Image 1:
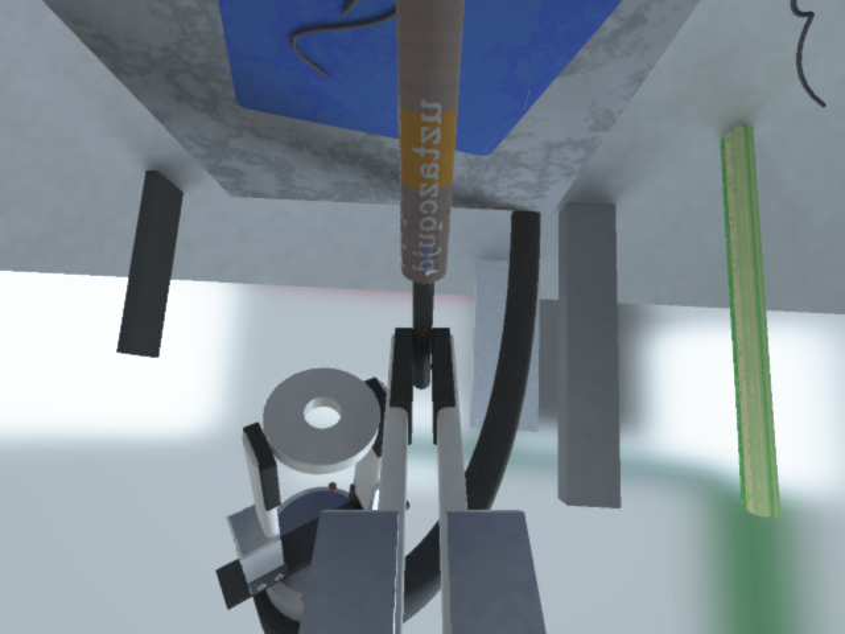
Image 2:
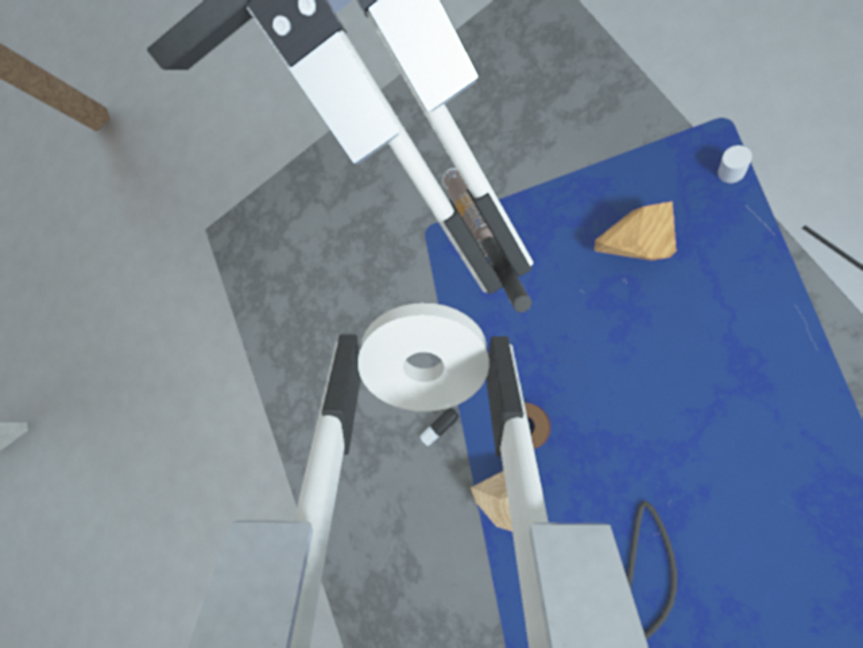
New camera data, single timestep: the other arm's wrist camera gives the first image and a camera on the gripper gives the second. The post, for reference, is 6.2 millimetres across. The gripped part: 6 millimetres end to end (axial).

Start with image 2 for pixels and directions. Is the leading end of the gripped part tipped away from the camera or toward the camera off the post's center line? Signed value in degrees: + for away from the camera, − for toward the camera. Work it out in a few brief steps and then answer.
Leading end at (423, 354)
10 mm back along its center line: (423, 376)
If it were straight, that would be at (427, 373)
The difference has a component of 1.2 px away from the camera
At about 2.62 px/mm, that's 1.2 / 2.62 = 0.5 mm
Its rear end leans asin(0.5 / 10) = 3° that way, so its leading end points toward the camera
Answer: -3
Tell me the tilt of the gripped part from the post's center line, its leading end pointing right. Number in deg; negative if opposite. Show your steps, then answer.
Leading end at (423, 354)
10 mm back along its center line: (423, 376)
If it were straight, that would be at (427, 373)
The difference has a component of 4.6 px left
At about 3.32 px/mm, that's 4.6 / 3.32 = 1.4 mm
Its rear end leans asin(1.4 / 10) = 8° that way, so its leading end points right
Answer: +8
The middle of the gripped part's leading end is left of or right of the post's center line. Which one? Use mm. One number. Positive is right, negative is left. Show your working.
Leading end at (423, 354), post at (522, 305)
Gap along the axis ≈ 7.1 mm
Pushed straight on, it lands at (421, 341)
Its miss has a component of 107.4 px left
Scale that way ≈ 3.08 px/mm
Offset = 107.4 / 3.08 = 34.9 mm
Answer: -34.9
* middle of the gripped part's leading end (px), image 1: (322, 412)
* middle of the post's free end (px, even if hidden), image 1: (421, 383)
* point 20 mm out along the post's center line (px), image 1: (420, 416)
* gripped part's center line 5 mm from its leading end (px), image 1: (322, 420)
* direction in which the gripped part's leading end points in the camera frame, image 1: [0.16, -0.71, -0.69]
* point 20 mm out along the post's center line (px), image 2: (542, 340)
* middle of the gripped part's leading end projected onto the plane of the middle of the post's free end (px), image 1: (320, 399)
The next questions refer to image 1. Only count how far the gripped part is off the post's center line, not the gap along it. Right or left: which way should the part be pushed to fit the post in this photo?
It should be pushed to the right.
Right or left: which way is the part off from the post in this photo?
It's off to the left.
